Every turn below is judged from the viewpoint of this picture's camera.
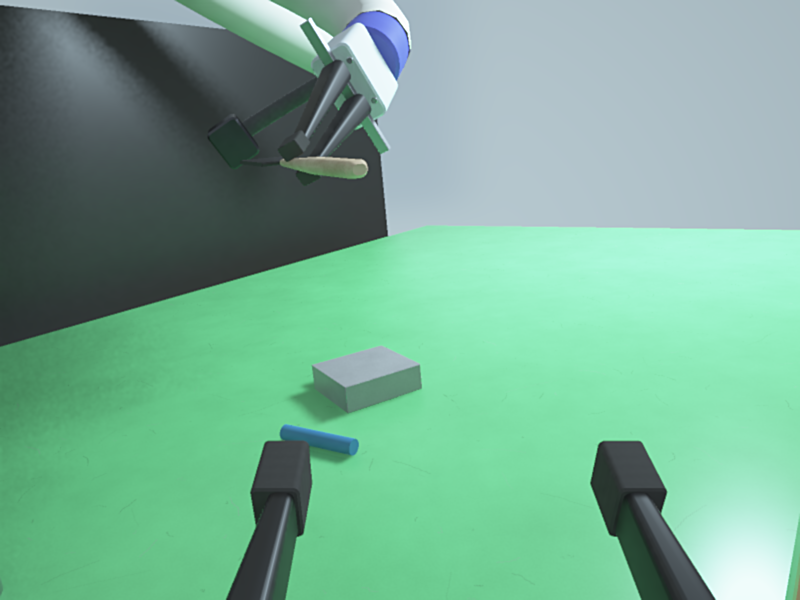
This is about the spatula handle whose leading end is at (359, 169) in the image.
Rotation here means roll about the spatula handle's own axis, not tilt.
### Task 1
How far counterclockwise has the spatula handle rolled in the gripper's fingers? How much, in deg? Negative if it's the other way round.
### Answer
-31
